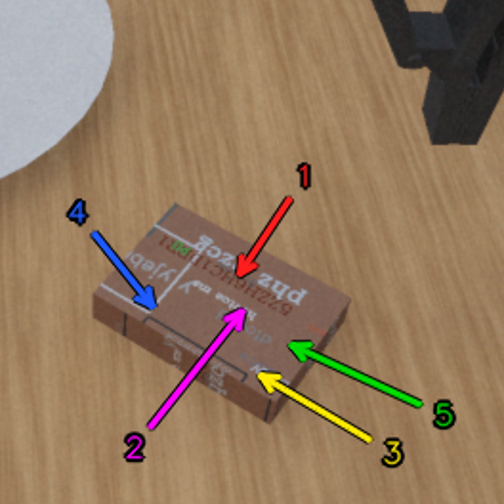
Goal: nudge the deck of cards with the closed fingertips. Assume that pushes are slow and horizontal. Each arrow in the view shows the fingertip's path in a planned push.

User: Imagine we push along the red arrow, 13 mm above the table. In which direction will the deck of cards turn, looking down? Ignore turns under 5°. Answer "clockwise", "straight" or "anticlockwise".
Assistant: straight
